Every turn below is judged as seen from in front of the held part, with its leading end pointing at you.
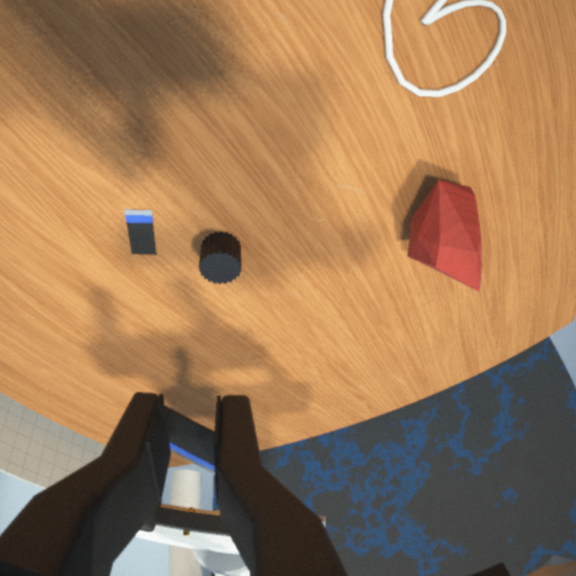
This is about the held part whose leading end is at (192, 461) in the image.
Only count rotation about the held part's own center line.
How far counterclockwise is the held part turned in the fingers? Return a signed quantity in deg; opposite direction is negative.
27
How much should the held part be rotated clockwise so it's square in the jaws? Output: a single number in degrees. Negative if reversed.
27
